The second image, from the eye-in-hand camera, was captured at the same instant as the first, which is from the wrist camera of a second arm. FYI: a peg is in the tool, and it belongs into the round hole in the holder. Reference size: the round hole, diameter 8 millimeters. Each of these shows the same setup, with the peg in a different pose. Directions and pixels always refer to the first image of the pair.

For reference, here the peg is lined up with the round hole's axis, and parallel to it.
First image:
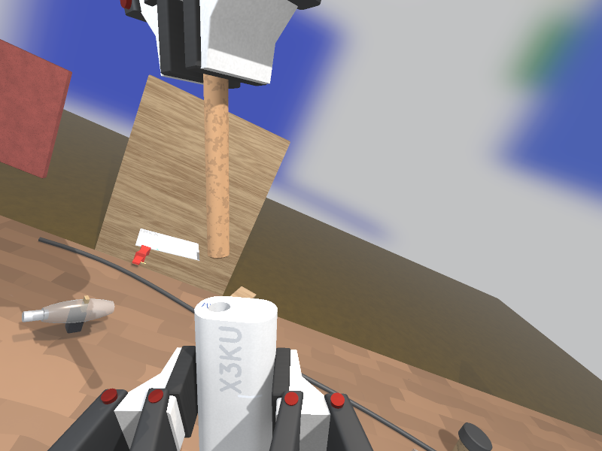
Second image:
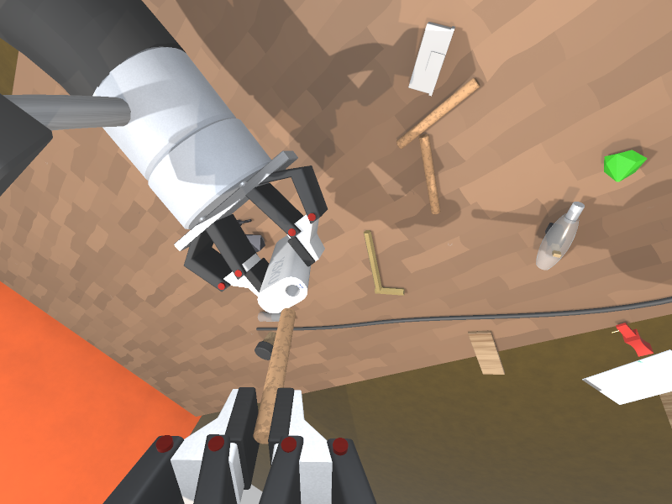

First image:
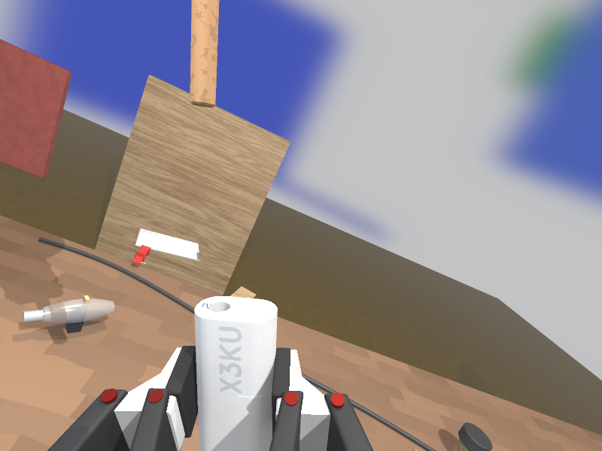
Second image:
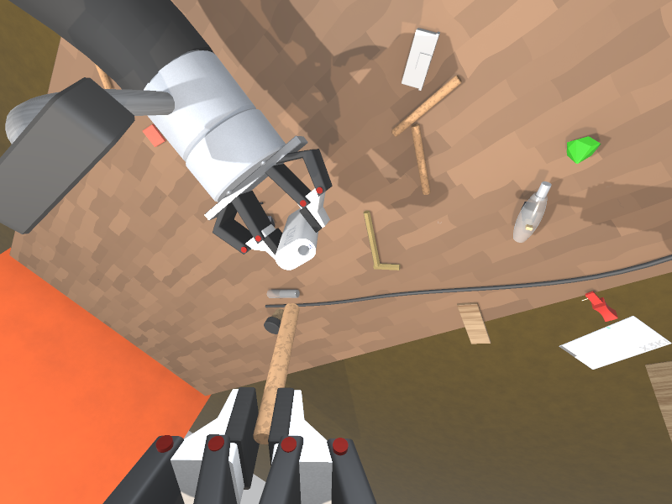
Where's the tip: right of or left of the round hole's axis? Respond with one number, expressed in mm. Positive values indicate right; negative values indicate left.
-4.1
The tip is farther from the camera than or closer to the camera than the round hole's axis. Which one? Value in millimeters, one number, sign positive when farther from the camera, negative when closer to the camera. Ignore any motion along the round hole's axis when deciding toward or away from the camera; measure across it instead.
-2.4
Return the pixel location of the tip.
(202, 105)
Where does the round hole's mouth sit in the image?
(219, 305)
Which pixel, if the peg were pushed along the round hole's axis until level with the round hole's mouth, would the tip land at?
(207, 310)
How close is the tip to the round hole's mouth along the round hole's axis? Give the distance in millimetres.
70.1 mm

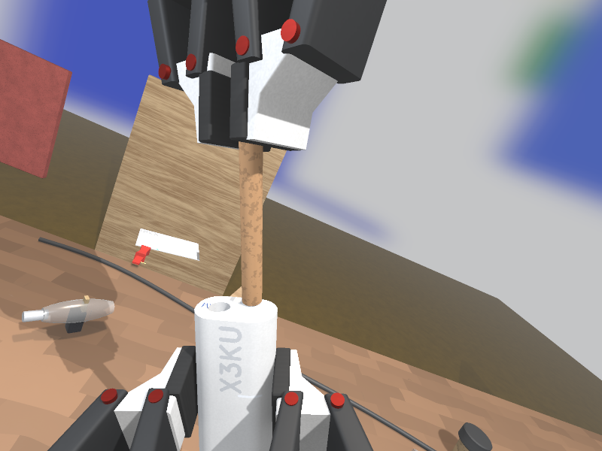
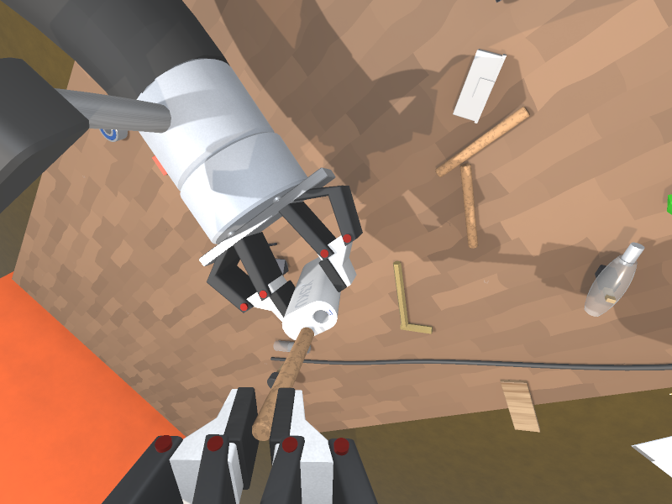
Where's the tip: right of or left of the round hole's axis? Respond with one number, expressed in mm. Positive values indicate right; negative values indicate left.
12.2
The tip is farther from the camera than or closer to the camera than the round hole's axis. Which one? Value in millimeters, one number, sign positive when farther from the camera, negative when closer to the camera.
1.2
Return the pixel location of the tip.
(252, 301)
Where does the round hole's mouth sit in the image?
(219, 305)
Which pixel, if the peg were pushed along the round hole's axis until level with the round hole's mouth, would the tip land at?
(252, 302)
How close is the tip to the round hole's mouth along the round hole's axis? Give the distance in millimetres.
0.6 mm

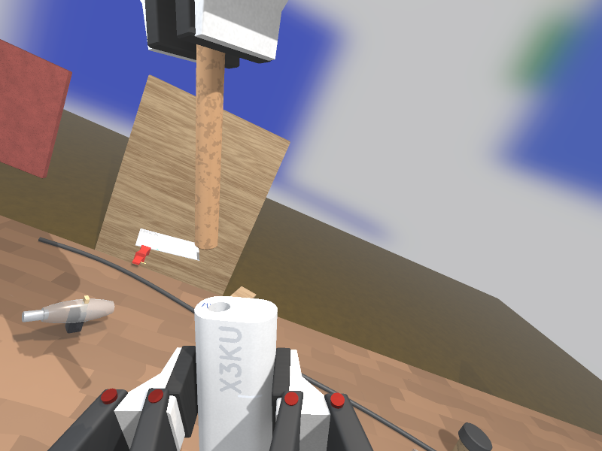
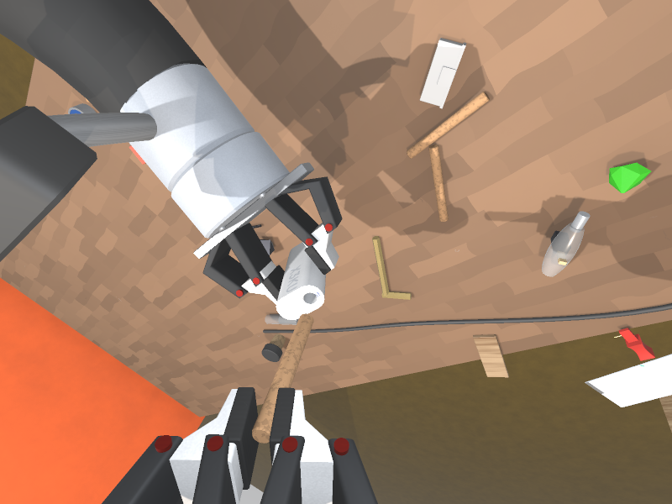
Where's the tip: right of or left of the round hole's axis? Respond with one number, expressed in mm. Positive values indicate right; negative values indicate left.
-4.1
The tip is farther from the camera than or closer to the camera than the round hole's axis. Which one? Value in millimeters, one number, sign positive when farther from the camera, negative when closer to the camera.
-2.9
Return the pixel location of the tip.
(206, 245)
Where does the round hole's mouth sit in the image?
(219, 305)
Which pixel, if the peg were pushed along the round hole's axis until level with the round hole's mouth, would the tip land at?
(207, 310)
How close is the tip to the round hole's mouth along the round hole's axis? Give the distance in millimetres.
24.8 mm

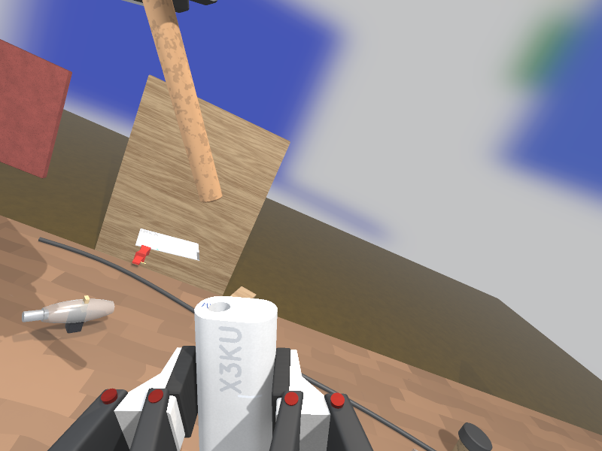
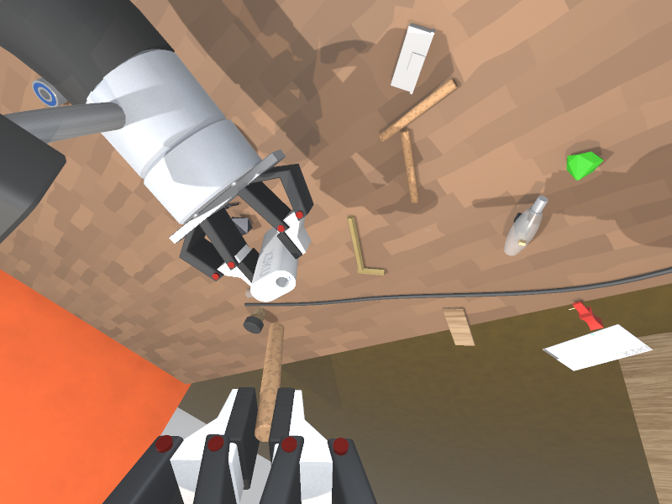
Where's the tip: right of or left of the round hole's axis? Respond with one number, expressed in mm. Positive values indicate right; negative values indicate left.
-2.0
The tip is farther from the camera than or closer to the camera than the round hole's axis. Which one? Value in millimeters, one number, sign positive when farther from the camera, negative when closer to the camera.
-0.4
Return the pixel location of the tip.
(211, 199)
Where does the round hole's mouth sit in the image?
(219, 305)
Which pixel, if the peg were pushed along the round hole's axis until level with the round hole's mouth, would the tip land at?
(213, 306)
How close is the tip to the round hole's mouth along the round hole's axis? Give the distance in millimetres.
40.3 mm
